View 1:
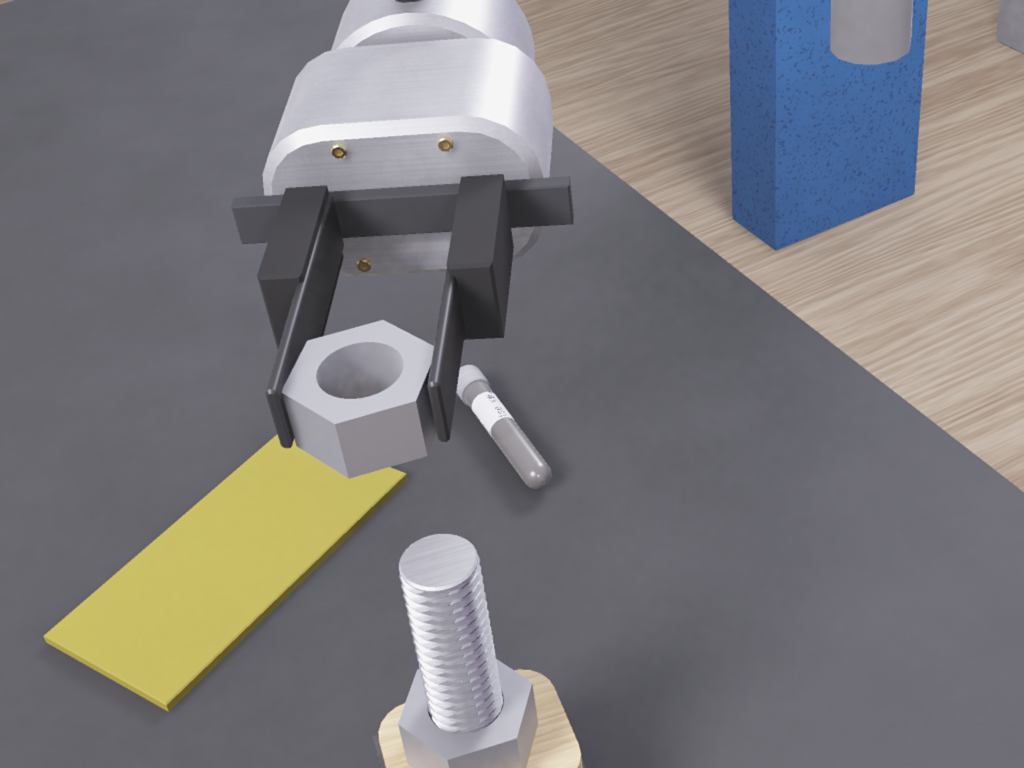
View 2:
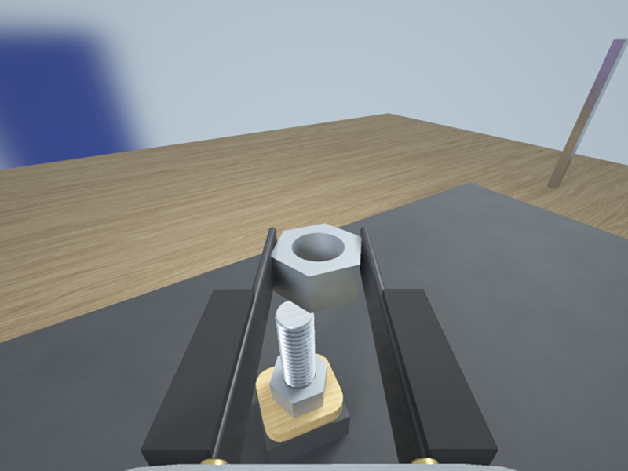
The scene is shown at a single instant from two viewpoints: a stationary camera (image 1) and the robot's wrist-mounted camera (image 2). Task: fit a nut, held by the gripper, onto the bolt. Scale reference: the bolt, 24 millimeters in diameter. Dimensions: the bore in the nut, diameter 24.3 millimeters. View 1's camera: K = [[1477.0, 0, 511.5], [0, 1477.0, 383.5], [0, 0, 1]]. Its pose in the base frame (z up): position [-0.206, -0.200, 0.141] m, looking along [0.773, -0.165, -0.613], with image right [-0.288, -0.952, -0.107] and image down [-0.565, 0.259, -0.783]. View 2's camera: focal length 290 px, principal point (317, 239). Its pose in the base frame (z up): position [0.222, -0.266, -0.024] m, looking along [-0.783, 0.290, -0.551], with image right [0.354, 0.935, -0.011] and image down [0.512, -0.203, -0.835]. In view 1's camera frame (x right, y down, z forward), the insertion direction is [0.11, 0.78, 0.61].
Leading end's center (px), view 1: (372, 425)
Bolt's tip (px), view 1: (437, 560)
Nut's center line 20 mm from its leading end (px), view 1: (360, 371)
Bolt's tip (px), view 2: (294, 312)
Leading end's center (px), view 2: (318, 281)
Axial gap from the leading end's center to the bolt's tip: 39 mm
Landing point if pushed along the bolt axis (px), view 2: (318, 333)
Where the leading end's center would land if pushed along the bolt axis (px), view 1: (394, 524)
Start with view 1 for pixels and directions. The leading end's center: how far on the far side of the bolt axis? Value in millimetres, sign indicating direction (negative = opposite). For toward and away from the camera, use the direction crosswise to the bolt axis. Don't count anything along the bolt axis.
19
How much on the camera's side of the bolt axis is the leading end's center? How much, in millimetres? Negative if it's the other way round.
-19
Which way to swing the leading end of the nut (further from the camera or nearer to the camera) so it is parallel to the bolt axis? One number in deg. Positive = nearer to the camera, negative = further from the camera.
2.0
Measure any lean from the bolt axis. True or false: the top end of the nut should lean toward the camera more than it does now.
False
